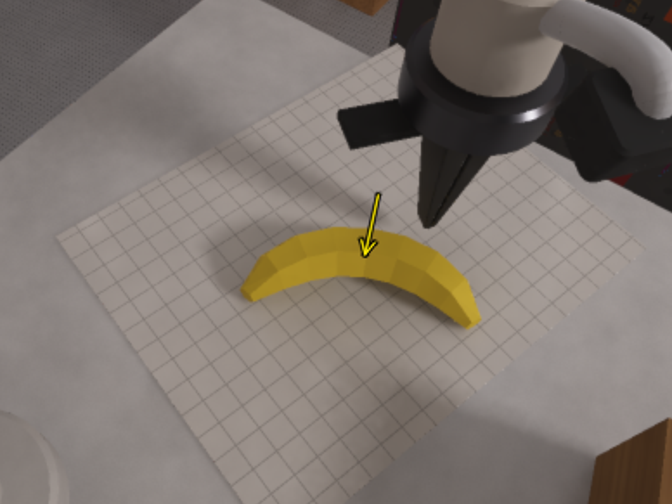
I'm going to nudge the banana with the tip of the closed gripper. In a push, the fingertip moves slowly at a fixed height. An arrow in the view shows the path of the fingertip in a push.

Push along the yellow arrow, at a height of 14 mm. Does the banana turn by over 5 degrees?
No

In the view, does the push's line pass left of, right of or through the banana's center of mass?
Through it

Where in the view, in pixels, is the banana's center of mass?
[363, 264]

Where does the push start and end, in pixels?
From [378, 194] to [365, 254]
